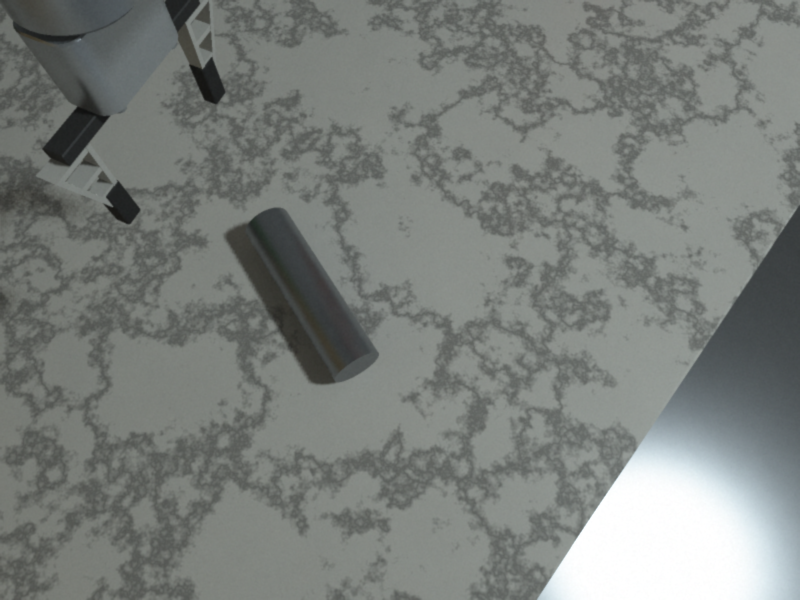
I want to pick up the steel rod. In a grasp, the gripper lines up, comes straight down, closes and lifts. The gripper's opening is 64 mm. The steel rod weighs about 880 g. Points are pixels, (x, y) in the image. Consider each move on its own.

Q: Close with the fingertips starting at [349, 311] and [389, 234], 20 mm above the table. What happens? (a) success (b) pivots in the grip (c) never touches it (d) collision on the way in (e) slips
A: d

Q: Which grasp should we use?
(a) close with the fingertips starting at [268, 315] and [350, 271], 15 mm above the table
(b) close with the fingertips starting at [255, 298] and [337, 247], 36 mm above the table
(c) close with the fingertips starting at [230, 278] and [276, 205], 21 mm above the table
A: (a)
